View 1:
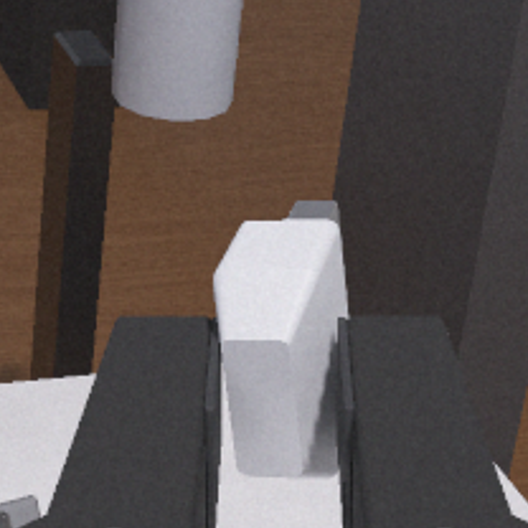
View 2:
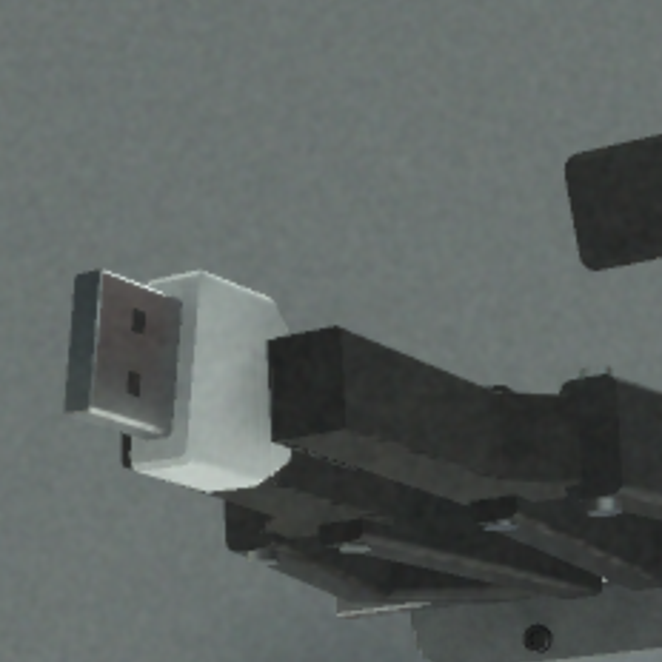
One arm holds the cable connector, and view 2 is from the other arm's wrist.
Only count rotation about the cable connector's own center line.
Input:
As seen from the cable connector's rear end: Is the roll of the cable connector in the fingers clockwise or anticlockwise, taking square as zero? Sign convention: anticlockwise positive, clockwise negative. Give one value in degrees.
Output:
6
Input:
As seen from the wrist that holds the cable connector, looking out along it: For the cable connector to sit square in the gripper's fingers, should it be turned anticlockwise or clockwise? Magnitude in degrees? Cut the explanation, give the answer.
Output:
clockwise, 6°
